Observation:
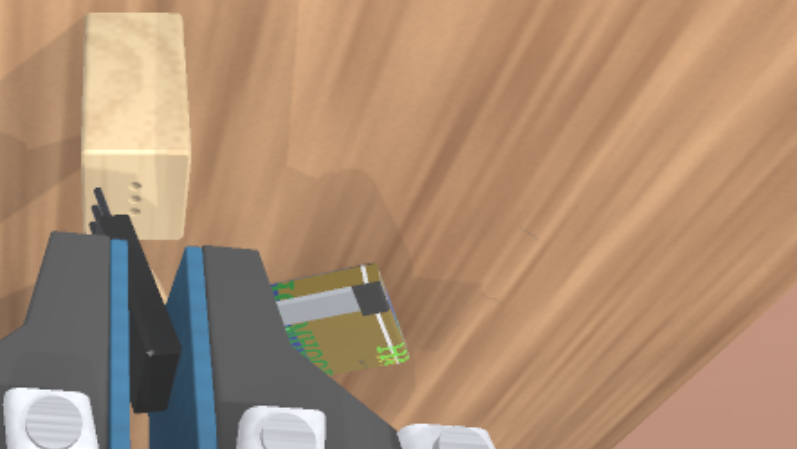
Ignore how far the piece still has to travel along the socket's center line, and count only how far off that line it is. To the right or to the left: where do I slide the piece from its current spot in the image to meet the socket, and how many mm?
To the right, 4.7 mm

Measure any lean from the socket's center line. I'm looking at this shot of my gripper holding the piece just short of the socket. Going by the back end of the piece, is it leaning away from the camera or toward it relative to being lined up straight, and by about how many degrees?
Toward the camera, 14°

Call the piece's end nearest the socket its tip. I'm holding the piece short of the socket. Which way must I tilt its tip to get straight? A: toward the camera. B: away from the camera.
A

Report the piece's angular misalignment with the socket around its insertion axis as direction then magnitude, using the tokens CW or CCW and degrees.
CW 8

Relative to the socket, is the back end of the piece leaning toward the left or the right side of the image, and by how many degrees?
Toward the right side, 14 degrees

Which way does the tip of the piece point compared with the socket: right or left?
Left

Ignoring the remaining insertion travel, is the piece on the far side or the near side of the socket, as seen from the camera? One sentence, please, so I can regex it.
It is on the near side.

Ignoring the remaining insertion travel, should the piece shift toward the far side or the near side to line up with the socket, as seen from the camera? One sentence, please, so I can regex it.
It should shift toward the far side.
